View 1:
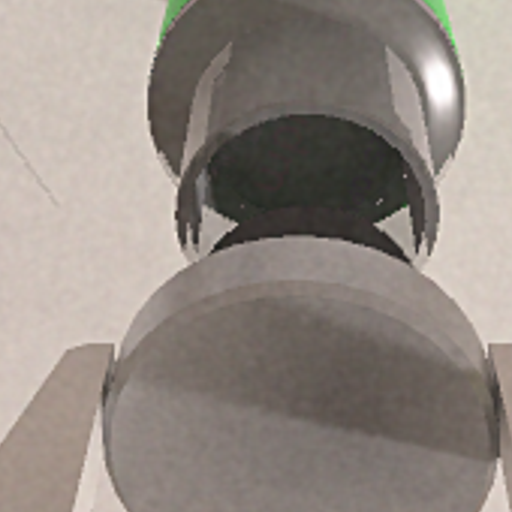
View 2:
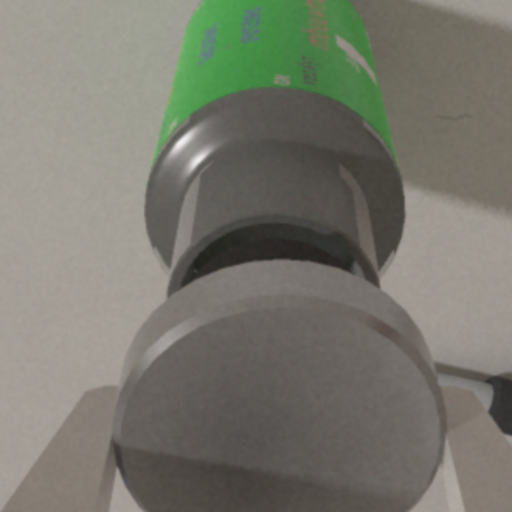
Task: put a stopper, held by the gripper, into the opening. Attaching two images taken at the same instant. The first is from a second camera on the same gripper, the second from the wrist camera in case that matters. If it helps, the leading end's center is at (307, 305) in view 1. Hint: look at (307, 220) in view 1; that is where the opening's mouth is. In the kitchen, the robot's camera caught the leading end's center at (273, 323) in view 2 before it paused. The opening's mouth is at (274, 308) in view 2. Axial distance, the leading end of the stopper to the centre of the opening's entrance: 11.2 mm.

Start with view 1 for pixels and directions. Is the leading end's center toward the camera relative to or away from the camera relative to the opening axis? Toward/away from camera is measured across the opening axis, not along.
away

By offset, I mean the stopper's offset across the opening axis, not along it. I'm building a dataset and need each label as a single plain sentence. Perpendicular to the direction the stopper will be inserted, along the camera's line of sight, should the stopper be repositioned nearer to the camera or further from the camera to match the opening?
It should be repositioned nearer to the camera.

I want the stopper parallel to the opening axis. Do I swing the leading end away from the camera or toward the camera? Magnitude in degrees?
0°

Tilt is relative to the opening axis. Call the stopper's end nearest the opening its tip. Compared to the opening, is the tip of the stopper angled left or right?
Right.

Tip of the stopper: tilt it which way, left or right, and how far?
2° to the left
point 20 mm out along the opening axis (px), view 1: (308, 315)
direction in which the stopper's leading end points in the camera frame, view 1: [0.04, -0.44, 0.90]
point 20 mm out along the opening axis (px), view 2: (273, 389)
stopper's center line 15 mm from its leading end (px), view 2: (277, 388)
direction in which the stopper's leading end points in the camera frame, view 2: [-0.04, -0.44, 0.90]
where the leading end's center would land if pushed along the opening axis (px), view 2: (273, 281)
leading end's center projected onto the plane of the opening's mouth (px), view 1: (307, 253)

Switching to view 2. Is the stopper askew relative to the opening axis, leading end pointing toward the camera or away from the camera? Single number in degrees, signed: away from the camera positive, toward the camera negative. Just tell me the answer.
0

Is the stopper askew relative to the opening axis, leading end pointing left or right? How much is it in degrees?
left, 2°

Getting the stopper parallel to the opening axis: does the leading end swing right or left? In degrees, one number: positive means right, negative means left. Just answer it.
2
